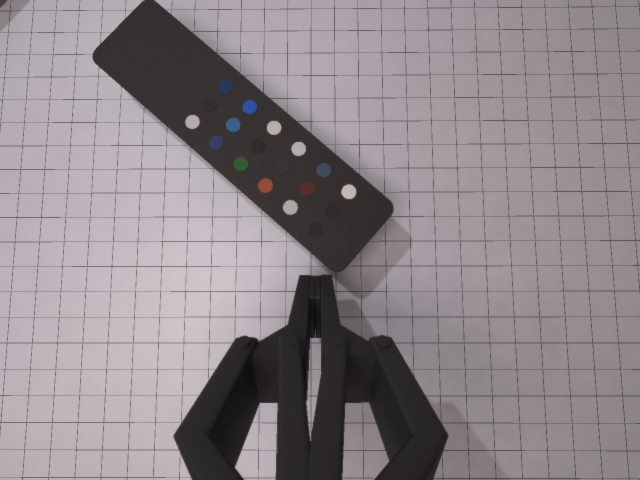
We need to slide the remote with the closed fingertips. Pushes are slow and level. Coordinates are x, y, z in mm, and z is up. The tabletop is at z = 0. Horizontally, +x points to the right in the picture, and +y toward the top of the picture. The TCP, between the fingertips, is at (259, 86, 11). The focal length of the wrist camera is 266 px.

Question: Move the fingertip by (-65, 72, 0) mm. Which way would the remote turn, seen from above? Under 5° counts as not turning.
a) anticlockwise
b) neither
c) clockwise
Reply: b

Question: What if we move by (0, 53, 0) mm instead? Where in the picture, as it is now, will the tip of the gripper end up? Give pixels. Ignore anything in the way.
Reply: (315, 189)

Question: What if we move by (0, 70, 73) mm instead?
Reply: (309, 34)
